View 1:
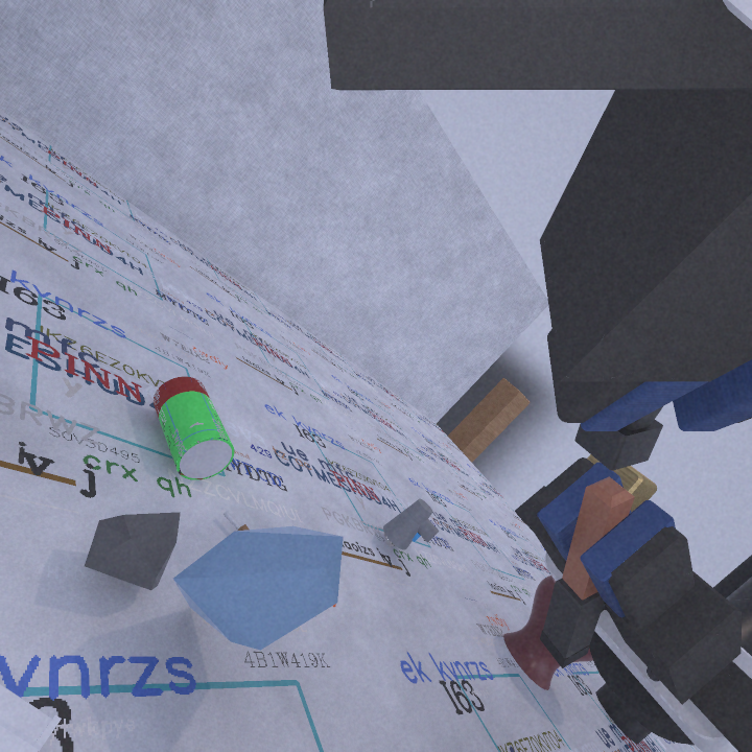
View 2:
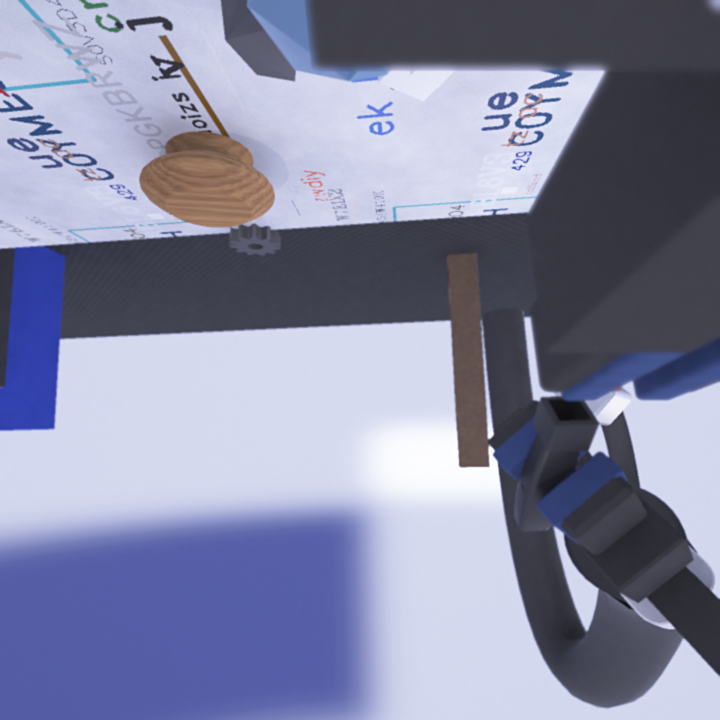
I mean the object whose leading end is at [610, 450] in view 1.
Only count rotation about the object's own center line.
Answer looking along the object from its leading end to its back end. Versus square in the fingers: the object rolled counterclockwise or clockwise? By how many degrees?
clockwise, 23°
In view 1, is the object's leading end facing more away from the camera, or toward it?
away
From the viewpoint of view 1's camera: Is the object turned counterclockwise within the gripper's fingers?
yes
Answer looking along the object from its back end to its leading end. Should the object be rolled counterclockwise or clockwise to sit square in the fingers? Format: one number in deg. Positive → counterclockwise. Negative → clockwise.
-23
